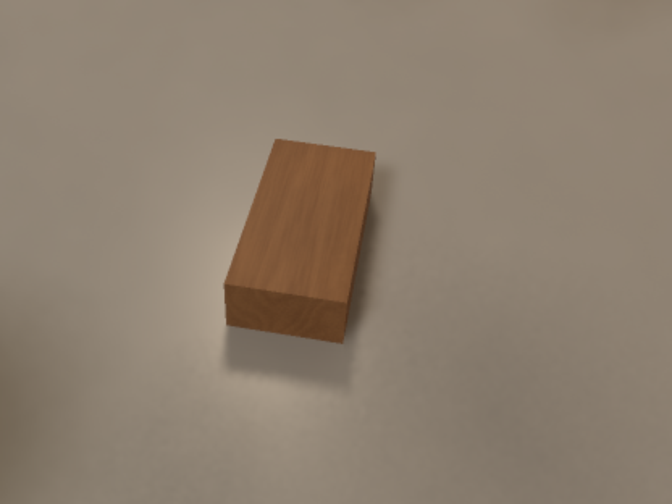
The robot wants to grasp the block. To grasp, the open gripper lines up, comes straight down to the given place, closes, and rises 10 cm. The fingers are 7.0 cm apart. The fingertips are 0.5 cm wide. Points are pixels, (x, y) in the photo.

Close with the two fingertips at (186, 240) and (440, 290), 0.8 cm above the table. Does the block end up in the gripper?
Yes
